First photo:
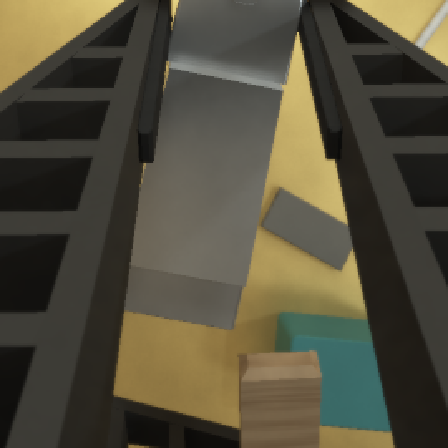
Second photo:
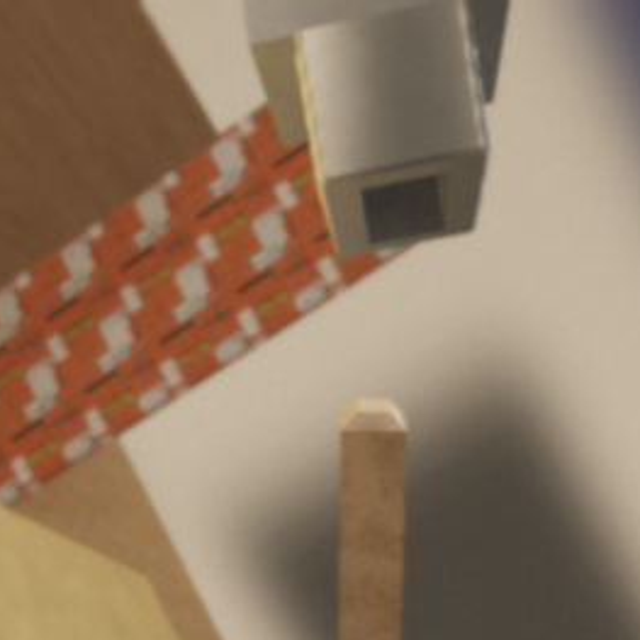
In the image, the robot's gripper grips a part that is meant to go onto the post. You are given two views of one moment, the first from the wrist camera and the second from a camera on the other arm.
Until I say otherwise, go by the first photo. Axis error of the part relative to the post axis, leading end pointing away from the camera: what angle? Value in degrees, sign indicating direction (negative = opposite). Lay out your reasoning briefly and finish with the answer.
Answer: If it were straight, the part would be seen about 47° from end-on
It's seen about 59° from end-on
Its rear end leans 59 - 47 = 12° farther from the camera, so its leading end points closer to the camera
Answer: -12
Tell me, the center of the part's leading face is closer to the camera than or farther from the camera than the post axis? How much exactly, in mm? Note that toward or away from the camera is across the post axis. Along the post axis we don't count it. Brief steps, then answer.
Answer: The first photo: leading end at (173, 299), post at (279, 359)
The second photo: leading end at (405, 211), post at (373, 405)
Let g be the gap along the axis, d the offset away from the first photo's camera, and s the offset to the right in the first photo
s ≈ -17.5 mm
In the first photo it looks 8.0 mm out along the axis: 0.69 g + 0.72 d + 0.06 s = 8.0
In the second photo it looks 13.8 mm out along the axis: 0.99 g + 0.11 s = 13.8
Solving: g = 15.9 mm, d = -2.7 mm
Answer: Closer, 2.7 mm
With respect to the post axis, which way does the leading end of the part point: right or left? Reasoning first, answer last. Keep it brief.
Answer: Leading end at (173, 299)
30 mm back along its center line: (211, 127)
If it were straight, that would be at (165, 140)
The difference has a component of 44.9 px right
At about 6.57 px/mm, that's 44.9 / 6.57 = 6.8 mm
Its rear end leans asin(6.8 / 30) = 13° that way, so its leading end points left
Answer: Left
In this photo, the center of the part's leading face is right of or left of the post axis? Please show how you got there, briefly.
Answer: Leading end at (173, 299), post at (279, 359)
Gap along the axis ≈ 15.8 mm
Pushed straight on, it lands at (177, 372)
Its miss has a component of 102.0 px left
Scale that way ≈ 5.83 px/mm
Offset = 102.0 / 5.83 = 17.5 mm
Answer: Left
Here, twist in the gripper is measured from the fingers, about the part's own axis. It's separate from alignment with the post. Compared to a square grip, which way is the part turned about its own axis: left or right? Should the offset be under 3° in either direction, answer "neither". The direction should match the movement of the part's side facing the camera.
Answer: neither
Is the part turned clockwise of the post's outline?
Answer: Yes.
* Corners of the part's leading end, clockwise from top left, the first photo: (117, 270), (231, 291), (234, 332), (109, 309)
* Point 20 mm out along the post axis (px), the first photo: (280, 266)
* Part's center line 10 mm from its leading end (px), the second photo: (382, 68)
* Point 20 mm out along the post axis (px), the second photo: (377, 166)
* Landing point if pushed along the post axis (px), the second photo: (399, 430)
